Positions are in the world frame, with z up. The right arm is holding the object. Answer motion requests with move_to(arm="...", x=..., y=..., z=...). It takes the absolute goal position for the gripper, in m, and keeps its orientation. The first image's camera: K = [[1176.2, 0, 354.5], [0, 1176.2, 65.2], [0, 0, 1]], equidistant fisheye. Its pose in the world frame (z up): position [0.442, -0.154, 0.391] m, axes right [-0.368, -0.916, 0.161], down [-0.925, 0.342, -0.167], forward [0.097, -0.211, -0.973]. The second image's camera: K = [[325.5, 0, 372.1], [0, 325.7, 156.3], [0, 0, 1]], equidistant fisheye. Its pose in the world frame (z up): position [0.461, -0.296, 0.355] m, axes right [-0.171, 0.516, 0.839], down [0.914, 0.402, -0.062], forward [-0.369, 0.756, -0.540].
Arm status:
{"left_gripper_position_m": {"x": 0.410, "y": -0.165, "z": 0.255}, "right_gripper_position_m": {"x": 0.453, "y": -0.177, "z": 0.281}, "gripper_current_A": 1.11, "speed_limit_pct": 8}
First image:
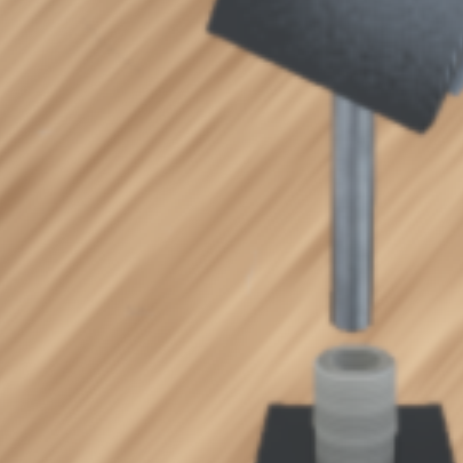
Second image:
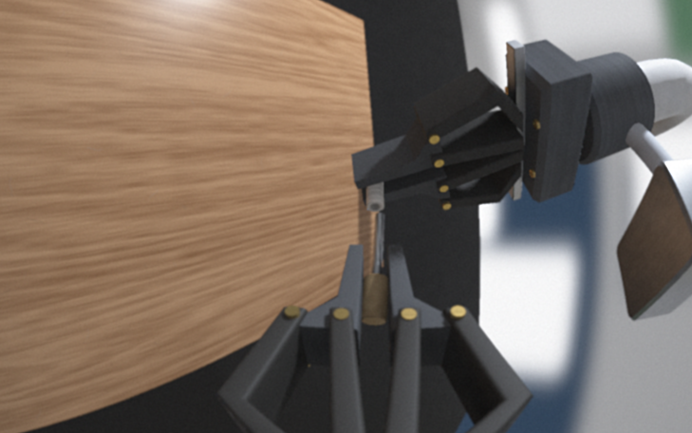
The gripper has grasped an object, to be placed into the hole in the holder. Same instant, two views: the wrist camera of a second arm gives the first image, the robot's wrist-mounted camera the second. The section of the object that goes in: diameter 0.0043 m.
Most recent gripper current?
1.11 A
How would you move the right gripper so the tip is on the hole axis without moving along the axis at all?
move_to(arm="right", x=0.453, y=-0.178, z=0.279)
